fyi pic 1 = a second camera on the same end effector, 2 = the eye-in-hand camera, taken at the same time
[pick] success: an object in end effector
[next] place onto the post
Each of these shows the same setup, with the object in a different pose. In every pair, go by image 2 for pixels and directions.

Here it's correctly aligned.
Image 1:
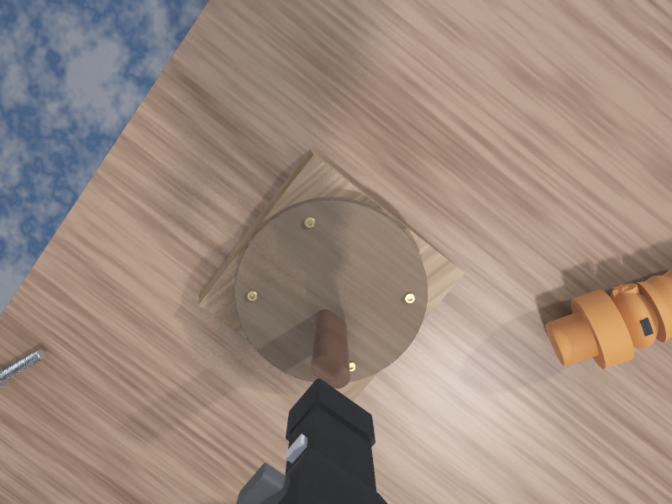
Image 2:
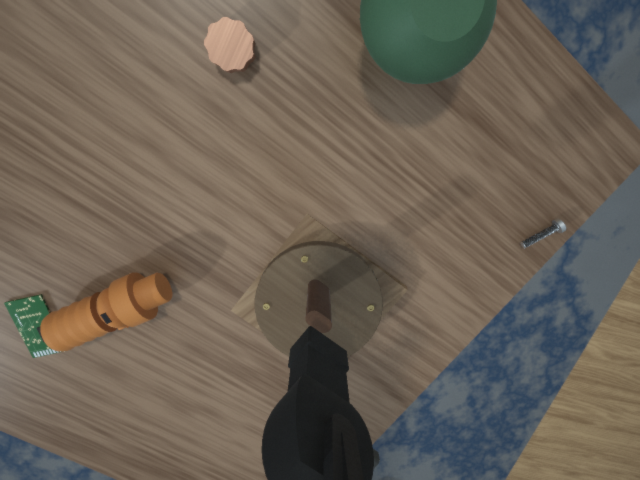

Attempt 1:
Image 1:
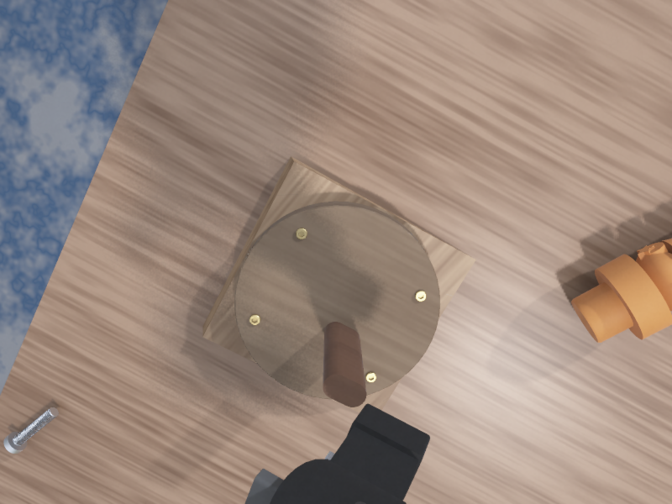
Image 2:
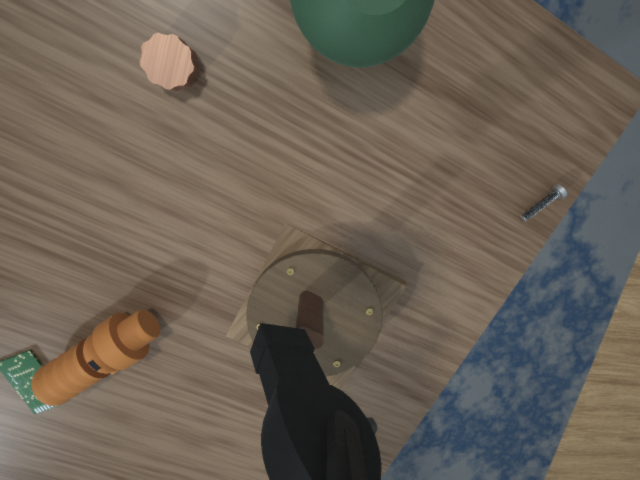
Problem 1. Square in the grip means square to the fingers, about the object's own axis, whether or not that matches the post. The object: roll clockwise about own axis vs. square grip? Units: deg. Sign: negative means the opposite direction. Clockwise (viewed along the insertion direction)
-17

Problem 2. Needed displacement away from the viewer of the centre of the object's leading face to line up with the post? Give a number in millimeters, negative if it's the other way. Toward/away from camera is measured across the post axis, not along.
5.9
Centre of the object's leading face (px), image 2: (277, 340)
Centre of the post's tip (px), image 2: (309, 338)

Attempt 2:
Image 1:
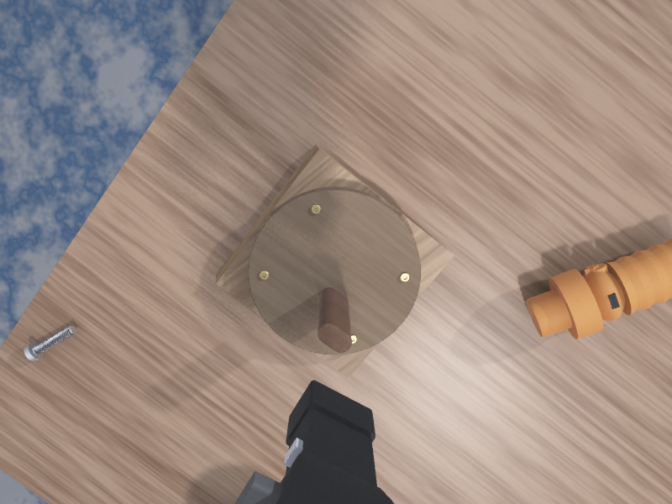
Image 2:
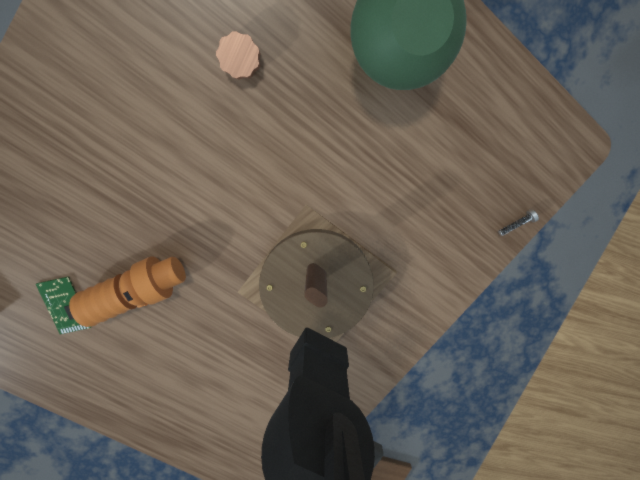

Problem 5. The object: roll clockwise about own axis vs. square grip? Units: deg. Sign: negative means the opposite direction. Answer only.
-8

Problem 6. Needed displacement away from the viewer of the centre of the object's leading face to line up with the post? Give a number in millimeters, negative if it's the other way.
-0.5
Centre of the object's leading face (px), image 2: (318, 350)
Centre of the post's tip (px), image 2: (316, 297)
